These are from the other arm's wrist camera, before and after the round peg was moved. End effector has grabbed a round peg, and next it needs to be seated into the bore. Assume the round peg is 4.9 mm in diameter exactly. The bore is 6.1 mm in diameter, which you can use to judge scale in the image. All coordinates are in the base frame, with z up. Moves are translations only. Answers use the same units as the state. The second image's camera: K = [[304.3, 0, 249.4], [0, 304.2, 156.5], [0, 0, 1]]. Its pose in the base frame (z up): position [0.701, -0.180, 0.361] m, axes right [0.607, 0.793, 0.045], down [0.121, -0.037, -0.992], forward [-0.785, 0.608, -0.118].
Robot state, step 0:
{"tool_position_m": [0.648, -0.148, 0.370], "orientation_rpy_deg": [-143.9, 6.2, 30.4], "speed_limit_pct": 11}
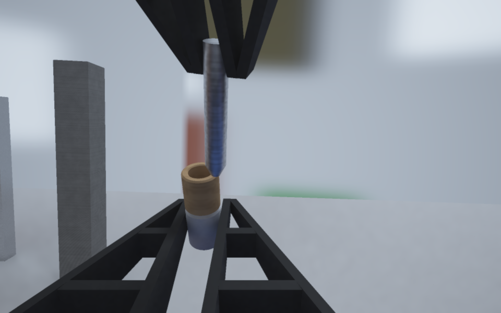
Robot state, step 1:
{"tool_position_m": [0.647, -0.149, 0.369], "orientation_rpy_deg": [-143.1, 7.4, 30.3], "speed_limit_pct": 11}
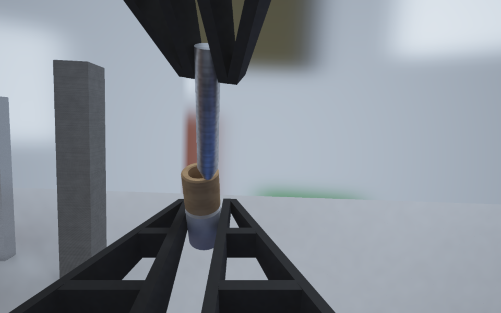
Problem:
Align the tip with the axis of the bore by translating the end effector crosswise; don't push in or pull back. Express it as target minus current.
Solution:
[-0.004, 0.000, 0.001]

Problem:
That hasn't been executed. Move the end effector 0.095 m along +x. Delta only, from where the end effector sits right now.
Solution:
[0.095, 0.000, 0.000]

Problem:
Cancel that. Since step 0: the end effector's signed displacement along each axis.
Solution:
[-0.001, -0.001, -0.001]

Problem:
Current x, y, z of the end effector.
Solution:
[0.647, -0.149, 0.369]
